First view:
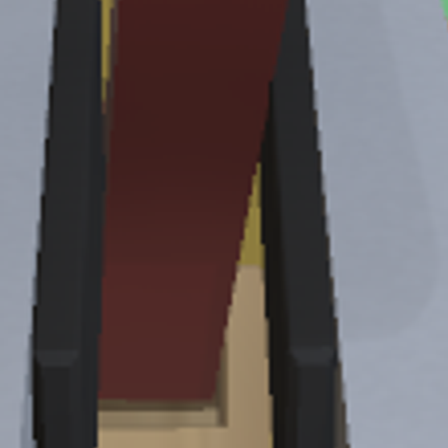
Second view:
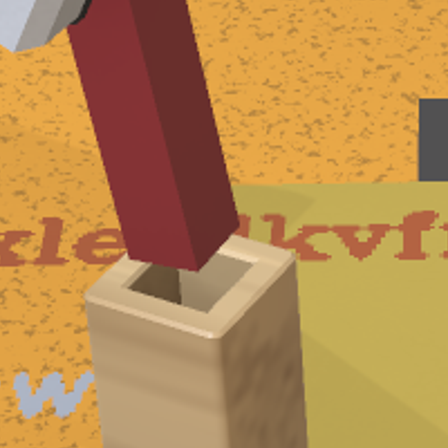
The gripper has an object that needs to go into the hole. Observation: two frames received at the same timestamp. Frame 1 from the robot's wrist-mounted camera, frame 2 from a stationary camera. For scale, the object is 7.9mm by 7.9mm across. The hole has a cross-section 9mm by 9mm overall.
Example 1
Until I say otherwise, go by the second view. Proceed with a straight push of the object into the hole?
Not yet. Swing the object's rear end 7° right, pivoting on its bottom. Then push it straight in.
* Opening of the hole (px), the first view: (154, 362)
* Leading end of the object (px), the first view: (153, 344)
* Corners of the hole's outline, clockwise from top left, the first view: (89, 304), (220, 303), (222, 422), (87, 423)
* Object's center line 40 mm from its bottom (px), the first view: (183, 89)
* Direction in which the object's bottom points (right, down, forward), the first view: [-0.07, 0.42, 0.91]
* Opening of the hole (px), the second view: (190, 272)
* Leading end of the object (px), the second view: (184, 242)
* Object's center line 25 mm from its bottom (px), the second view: (126, 15)
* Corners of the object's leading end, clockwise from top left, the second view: (172, 213), (240, 225), (198, 272), (129, 259)
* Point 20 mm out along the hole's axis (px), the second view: (173, 95)
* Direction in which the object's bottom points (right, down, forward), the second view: [0.17, 0.77, 0.62]
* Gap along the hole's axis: 3.4 mm
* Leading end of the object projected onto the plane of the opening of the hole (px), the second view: (187, 271)
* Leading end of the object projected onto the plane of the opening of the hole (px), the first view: (154, 367)
